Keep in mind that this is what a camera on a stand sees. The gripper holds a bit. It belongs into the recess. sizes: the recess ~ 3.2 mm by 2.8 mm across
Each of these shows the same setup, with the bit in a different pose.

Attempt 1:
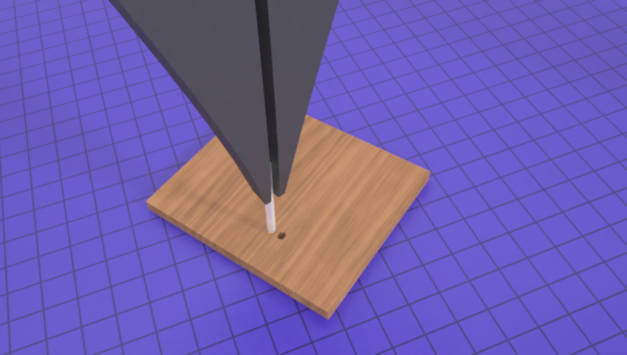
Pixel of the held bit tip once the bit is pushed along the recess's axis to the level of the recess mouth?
(271, 231)

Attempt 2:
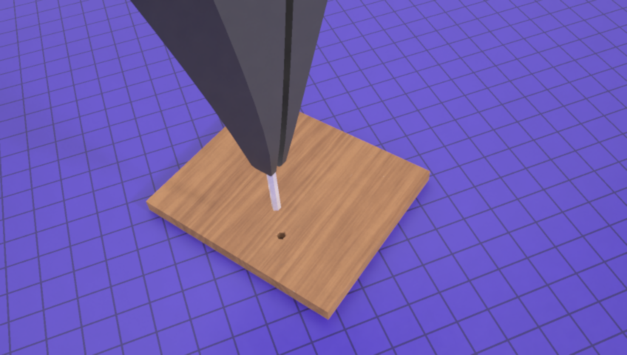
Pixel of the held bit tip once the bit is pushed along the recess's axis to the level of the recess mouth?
(281, 235)

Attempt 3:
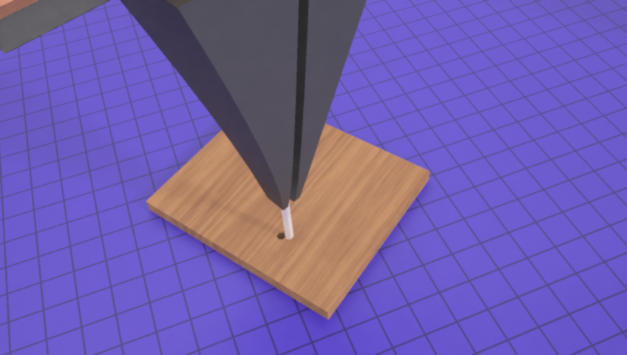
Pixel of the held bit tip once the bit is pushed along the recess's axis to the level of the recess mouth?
(289, 237)

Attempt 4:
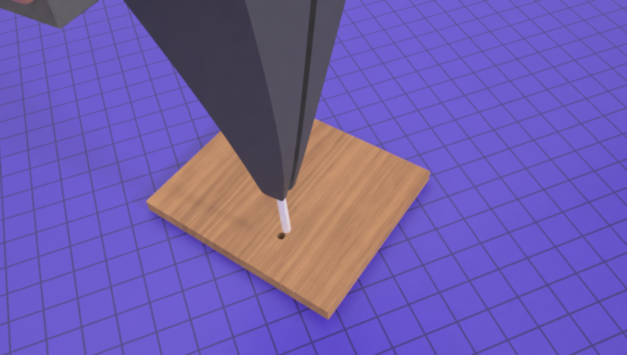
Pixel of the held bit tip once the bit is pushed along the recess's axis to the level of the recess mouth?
(288, 244)

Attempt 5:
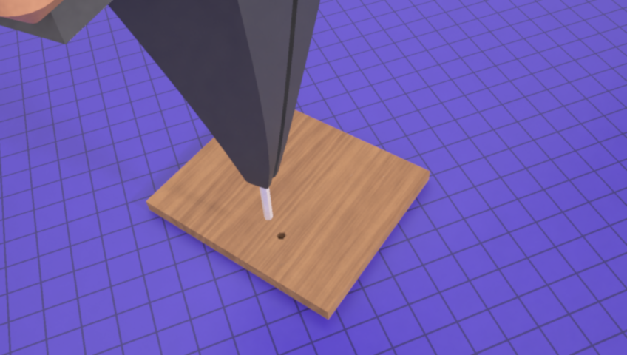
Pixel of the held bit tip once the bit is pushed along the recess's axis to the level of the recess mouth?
(271, 233)

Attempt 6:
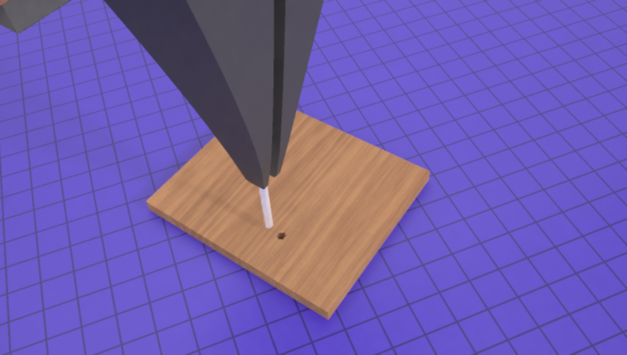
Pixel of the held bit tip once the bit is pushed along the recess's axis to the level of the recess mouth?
(269, 229)

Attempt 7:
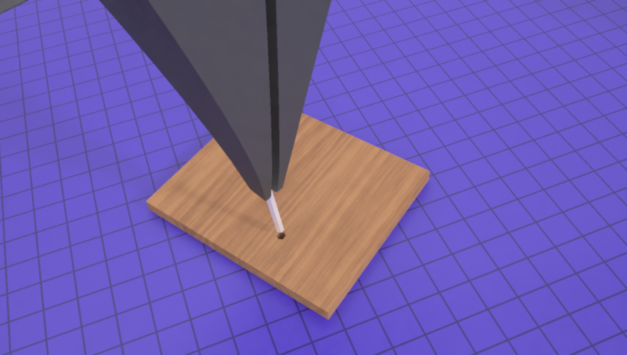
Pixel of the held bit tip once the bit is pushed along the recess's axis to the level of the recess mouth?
(281, 235)

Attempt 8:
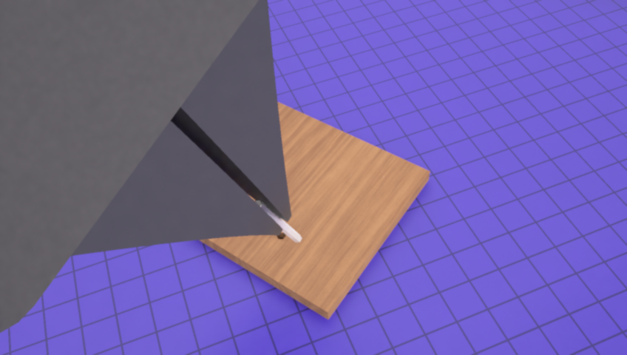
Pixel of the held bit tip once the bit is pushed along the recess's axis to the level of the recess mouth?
(298, 243)
